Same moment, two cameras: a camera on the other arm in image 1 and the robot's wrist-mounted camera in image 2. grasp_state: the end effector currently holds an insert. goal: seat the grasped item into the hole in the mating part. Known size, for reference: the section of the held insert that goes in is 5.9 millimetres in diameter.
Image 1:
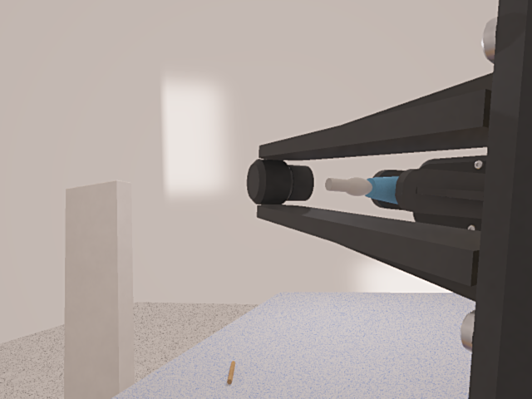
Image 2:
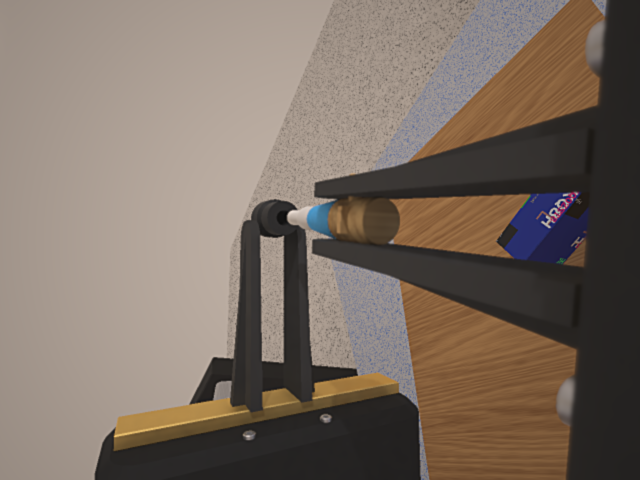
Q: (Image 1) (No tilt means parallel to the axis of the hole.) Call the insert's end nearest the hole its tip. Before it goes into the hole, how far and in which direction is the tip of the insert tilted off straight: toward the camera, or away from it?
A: 2.5° away from the camera

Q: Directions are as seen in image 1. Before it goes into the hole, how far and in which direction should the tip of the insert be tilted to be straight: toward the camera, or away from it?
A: 2.5° toward the camera

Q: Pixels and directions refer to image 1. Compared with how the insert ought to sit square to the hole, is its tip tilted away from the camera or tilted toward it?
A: Away from the camera

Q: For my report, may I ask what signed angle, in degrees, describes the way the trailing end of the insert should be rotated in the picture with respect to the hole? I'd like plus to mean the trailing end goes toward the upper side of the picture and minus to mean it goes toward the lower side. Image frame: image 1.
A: +2.5°

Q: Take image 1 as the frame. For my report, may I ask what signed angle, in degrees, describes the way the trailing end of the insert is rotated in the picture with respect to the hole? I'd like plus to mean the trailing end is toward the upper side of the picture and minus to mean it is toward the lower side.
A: -2.5°
